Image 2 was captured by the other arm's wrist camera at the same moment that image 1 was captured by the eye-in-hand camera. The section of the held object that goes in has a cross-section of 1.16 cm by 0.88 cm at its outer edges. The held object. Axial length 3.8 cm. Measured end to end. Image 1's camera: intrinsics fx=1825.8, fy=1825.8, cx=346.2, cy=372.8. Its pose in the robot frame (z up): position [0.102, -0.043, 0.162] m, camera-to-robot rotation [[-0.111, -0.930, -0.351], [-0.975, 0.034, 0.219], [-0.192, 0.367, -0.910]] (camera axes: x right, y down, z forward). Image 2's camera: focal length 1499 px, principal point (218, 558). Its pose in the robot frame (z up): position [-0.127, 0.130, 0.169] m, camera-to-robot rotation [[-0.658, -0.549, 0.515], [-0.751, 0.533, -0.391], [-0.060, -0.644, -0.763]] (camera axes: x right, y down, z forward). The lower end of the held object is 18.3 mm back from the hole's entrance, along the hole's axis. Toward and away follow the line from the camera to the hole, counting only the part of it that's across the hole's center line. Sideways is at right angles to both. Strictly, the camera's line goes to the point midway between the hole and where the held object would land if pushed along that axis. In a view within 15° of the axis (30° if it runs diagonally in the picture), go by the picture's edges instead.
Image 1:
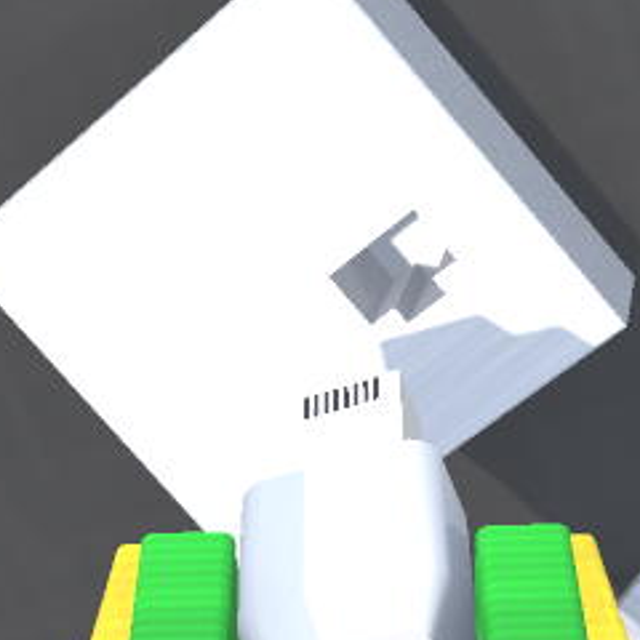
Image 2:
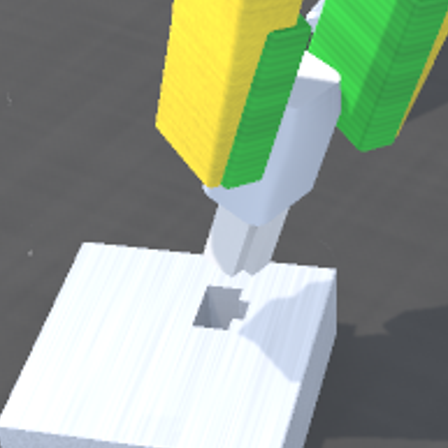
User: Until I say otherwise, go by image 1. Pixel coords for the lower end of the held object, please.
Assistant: (352, 411)
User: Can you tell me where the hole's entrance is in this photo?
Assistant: (391, 268)
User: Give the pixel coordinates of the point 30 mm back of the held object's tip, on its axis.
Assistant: (357, 624)
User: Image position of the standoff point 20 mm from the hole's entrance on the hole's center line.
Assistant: (355, 335)
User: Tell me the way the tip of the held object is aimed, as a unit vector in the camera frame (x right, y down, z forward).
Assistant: [-0.01, -0.57, 0.82]
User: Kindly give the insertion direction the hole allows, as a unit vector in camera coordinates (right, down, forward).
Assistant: [0.19, -0.37, 0.91]
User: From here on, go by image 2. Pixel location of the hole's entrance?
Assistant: (217, 307)
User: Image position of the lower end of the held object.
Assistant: (236, 253)
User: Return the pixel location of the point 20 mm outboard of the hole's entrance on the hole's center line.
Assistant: (210, 221)
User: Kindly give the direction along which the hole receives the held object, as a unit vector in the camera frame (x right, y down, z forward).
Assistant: [0.06, 0.64, 0.76]
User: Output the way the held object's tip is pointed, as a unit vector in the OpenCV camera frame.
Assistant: [-0.23, 0.57, 0.79]
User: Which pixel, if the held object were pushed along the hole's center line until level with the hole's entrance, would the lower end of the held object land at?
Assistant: (241, 332)
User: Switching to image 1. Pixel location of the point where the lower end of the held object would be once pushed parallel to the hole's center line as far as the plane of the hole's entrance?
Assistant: (385, 344)
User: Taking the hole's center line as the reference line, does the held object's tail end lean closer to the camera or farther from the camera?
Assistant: Farther
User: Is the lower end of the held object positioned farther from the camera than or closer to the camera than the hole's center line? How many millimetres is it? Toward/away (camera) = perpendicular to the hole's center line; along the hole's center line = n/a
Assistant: Farther, 8.0 mm
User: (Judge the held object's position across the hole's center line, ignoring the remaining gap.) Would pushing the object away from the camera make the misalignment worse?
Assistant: Yes
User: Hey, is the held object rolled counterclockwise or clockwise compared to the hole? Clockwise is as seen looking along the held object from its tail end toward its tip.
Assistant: Clockwise
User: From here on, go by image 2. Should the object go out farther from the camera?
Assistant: Yes
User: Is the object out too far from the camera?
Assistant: No
